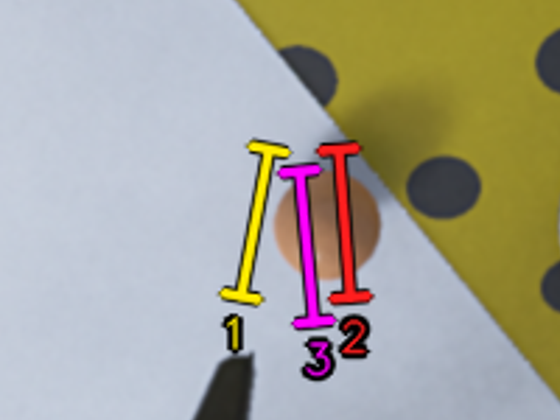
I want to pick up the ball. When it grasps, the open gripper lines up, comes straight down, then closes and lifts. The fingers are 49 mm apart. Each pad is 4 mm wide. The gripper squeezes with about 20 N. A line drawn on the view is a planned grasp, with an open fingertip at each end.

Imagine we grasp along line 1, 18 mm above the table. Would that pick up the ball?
No.
